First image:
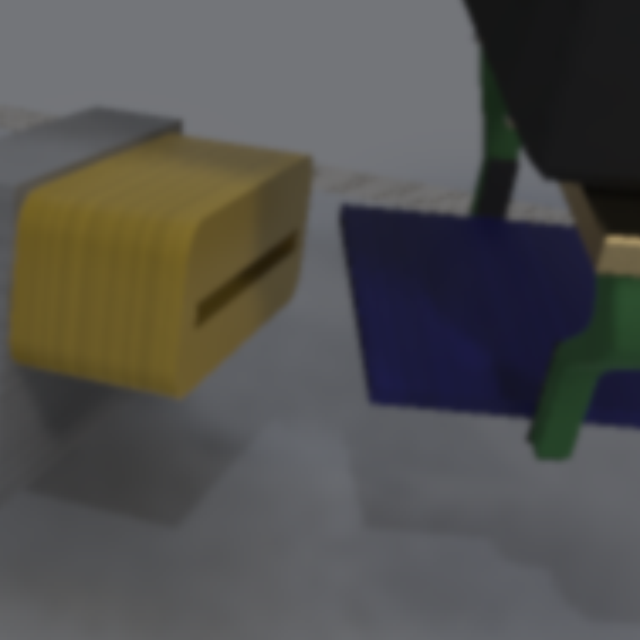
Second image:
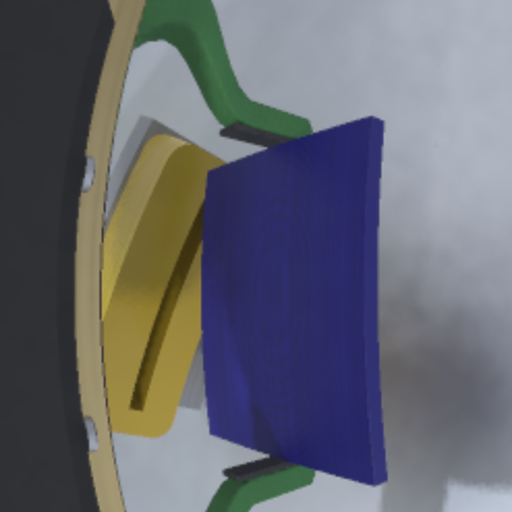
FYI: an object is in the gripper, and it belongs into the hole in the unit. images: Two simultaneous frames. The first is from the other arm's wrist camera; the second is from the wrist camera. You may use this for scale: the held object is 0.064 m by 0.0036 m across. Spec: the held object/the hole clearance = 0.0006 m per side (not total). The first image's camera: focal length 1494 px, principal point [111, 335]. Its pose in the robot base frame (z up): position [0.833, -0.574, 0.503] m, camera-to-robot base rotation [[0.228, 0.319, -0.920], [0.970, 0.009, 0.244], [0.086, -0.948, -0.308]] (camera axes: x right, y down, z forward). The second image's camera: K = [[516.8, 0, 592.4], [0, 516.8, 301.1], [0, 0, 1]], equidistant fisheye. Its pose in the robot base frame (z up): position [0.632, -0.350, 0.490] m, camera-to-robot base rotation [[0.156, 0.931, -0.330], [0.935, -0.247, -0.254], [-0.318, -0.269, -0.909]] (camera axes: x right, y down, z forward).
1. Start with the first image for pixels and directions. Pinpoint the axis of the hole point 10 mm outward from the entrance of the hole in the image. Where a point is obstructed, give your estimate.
[303, 283]
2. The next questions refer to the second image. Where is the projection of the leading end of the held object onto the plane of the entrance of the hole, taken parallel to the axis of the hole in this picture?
[185, 280]
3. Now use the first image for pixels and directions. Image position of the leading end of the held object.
[353, 294]
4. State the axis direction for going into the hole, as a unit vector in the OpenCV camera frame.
[-0.93, -0.19, 0.33]
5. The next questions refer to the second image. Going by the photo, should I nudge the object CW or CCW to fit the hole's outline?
Nudge it 16° CW.
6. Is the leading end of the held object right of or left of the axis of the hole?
Right
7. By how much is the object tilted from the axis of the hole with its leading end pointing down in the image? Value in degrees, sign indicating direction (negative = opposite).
+12
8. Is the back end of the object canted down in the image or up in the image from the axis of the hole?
Up
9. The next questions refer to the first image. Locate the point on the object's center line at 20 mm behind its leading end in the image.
[460, 304]
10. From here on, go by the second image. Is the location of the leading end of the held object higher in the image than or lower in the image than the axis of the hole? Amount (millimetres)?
3 mm higher
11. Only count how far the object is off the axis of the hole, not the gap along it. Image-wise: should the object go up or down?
Down
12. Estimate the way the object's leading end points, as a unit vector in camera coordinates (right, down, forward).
[-0.95, 0.01, 0.32]
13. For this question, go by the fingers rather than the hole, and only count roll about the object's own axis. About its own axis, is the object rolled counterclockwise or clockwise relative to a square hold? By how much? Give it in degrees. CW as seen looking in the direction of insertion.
0°
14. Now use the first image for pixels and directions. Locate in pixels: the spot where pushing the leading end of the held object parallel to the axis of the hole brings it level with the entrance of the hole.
[260, 277]
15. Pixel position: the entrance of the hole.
[251, 274]
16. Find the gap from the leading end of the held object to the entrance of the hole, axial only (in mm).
18
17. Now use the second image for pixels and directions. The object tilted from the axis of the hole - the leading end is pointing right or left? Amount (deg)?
16° left
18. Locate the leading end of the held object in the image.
[206, 302]
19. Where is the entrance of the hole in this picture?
[168, 302]
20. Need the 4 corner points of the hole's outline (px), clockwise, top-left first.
[209, 187], [223, 194], [142, 411], [128, 408]
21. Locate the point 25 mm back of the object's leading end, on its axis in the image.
[259, 302]
